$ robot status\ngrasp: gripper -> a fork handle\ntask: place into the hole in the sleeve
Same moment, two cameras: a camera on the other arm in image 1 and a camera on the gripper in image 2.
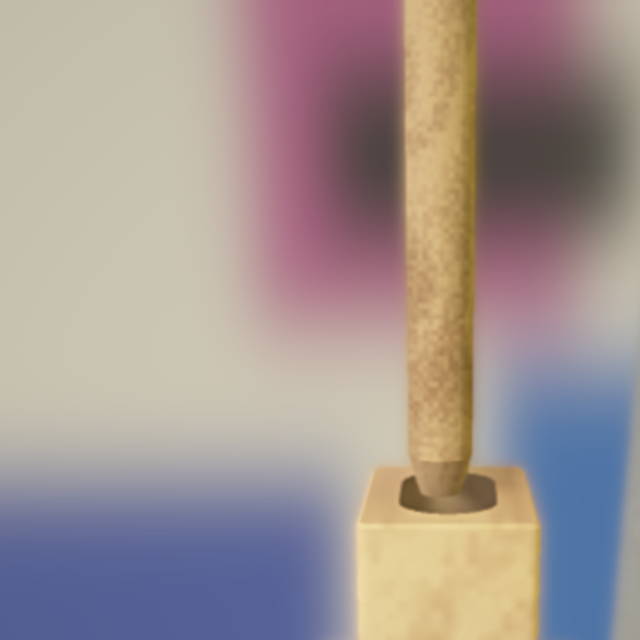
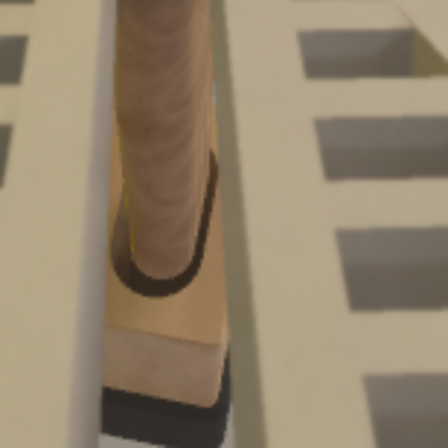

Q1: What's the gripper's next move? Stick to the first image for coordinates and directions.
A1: It's lined up and straight, so slide it straight in.
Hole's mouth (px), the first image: (448, 491)
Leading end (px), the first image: (440, 486)
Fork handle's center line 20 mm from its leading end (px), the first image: (440, 274)
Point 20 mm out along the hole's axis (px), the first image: (448, 278)
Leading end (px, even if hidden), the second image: (170, 217)
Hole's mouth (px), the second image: (164, 210)
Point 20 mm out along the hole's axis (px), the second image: (163, 155)
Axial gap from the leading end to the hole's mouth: 0.03 cm
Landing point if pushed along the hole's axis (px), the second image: (170, 218)
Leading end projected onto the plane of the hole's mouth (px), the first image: (440, 490)
